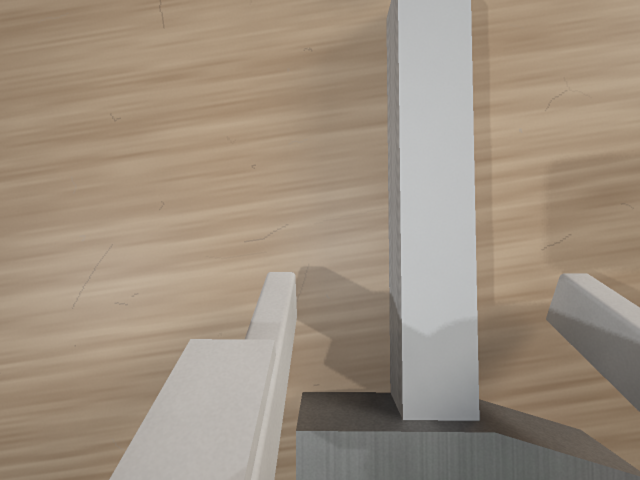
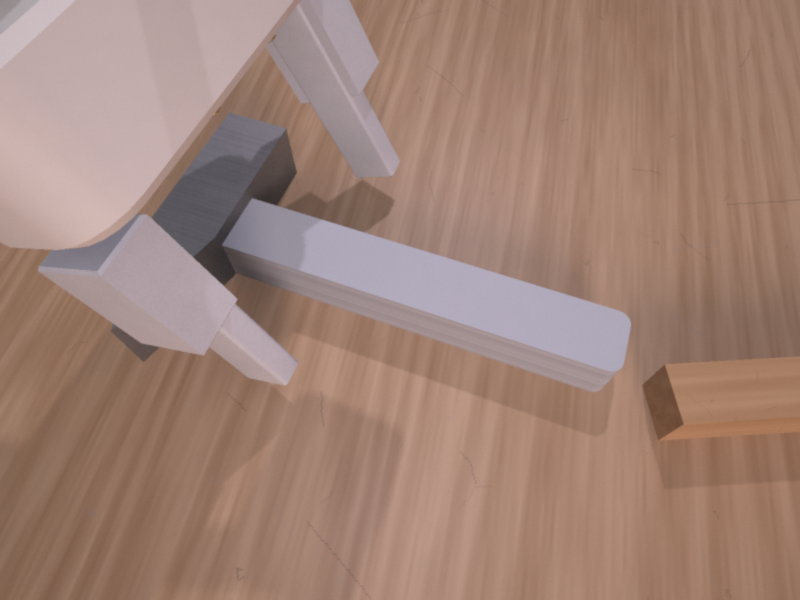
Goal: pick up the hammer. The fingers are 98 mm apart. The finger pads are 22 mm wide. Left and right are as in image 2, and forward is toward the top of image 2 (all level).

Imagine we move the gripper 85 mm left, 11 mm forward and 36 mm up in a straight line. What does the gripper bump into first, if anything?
The hammer
